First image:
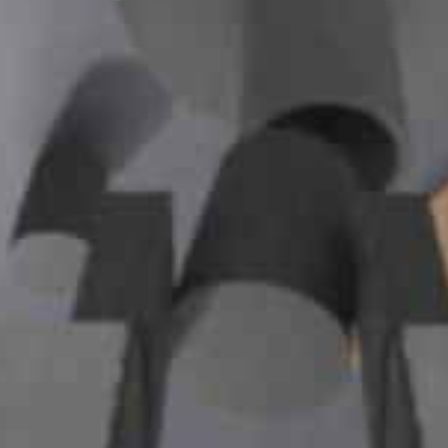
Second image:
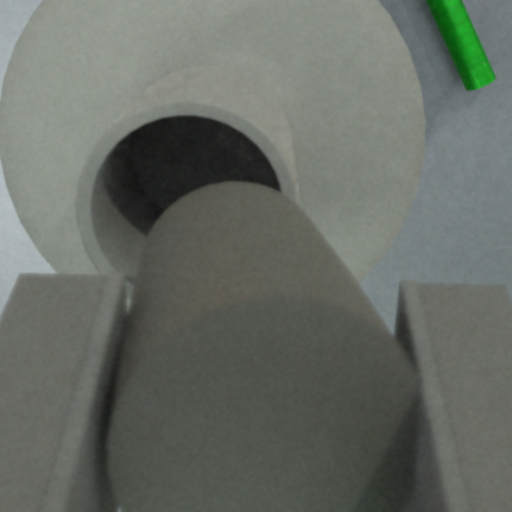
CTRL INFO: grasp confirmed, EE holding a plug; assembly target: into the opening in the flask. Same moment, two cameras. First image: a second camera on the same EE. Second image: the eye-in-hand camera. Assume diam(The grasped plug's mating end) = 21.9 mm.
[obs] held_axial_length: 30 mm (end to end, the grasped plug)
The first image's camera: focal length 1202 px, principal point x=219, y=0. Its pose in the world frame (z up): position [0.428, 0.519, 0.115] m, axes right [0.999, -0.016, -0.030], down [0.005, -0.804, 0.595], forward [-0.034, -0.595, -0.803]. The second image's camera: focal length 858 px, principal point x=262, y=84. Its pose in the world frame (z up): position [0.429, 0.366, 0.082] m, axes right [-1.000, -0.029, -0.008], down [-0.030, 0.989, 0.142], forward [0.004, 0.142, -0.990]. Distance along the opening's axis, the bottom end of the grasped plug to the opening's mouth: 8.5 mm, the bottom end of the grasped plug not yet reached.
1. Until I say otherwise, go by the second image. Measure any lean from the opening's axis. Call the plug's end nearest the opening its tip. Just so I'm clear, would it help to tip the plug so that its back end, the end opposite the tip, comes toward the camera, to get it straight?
Yes
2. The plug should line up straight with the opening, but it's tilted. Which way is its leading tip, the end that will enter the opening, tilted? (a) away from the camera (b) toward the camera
b
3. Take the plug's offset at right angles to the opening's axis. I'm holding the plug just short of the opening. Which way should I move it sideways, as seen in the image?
Left.
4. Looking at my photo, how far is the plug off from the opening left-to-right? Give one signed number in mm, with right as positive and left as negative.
+6.3 mm
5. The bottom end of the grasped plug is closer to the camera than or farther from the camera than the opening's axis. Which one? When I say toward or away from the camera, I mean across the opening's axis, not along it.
Farther
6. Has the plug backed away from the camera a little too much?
Yes
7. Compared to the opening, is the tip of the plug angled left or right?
Left.
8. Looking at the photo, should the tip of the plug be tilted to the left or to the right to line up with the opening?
To the right.
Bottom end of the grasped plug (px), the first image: x=287, y=183
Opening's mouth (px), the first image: x=324, y=160
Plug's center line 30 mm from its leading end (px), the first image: x=256, y=349
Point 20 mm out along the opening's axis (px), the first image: x=330, y=265
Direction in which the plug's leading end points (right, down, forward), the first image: [0.17, -0.54, 0.83]
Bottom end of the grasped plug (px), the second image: x=232, y=269
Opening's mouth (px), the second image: x=187, y=210
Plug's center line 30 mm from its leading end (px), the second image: x=271, y=443
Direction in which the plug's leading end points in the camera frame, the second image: [-0.13, -0.21, 0.97]
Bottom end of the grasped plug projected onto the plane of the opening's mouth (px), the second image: x=235, y=243
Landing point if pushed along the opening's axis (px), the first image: x=286, y=141
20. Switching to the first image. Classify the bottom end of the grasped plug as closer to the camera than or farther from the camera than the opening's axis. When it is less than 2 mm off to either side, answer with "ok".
Closer
